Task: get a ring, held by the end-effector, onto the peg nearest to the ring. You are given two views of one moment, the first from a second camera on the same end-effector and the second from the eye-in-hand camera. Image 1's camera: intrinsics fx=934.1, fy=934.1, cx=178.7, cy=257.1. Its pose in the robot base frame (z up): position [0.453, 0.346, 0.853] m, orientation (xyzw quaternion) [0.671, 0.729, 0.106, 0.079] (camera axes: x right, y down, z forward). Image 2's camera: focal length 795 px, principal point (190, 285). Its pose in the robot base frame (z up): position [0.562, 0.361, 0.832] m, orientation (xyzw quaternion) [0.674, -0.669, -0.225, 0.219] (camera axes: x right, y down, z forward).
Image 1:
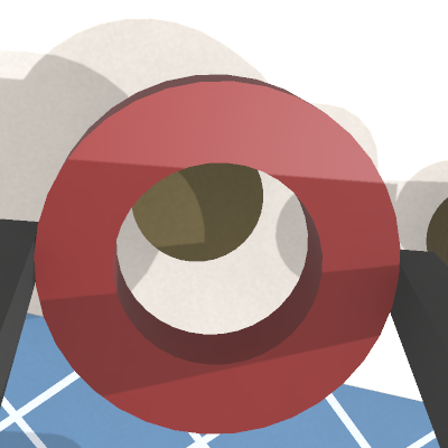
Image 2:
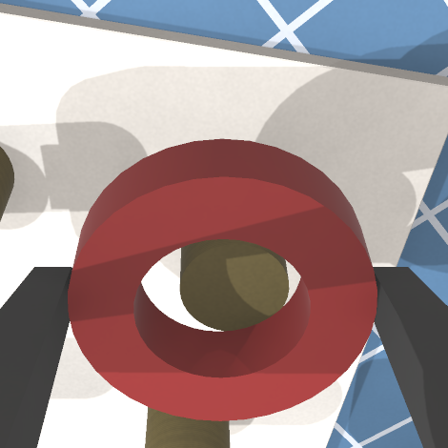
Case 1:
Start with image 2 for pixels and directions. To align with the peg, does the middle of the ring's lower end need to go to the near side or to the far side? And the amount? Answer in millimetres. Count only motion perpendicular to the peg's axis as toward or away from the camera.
far side, 6 mm
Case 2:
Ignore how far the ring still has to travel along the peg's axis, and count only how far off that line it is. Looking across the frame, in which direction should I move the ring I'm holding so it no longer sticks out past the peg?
To the right.
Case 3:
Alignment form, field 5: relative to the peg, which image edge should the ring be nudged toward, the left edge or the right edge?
Right edge
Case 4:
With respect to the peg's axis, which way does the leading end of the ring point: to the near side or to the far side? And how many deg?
0°
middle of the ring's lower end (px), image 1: (212, 244)
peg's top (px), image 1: (197, 197)
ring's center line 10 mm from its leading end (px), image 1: (217, 262)
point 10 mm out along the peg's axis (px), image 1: (200, 213)
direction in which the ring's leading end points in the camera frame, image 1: [-0.03, -0.26, 0.96]
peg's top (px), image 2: (234, 289)
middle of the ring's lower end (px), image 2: (220, 268)
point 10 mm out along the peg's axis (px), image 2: (236, 326)
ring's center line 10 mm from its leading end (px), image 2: (221, 305)
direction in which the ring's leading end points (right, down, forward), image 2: [0.01, -0.60, 0.80]
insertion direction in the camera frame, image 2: [0.01, -0.60, 0.80]
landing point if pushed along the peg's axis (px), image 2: (220, 260)
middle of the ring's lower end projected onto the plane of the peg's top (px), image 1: (211, 240)
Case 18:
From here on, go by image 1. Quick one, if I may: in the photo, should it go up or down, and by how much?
Up, 6 mm
